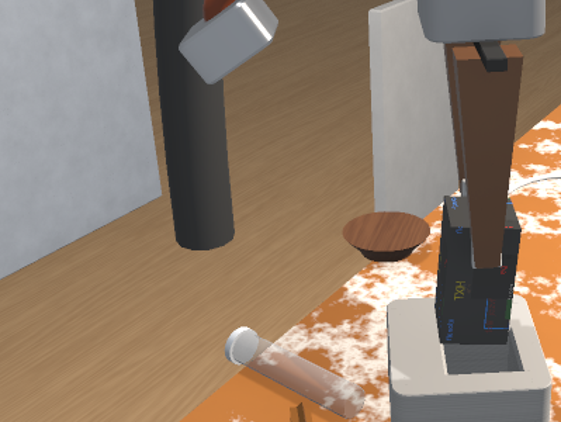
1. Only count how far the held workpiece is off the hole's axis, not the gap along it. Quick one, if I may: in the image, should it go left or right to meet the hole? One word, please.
right
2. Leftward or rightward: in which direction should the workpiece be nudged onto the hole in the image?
Rightward
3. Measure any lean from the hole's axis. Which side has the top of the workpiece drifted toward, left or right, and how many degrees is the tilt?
Right, 4°
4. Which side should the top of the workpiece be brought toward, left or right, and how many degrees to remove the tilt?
Left, 4°
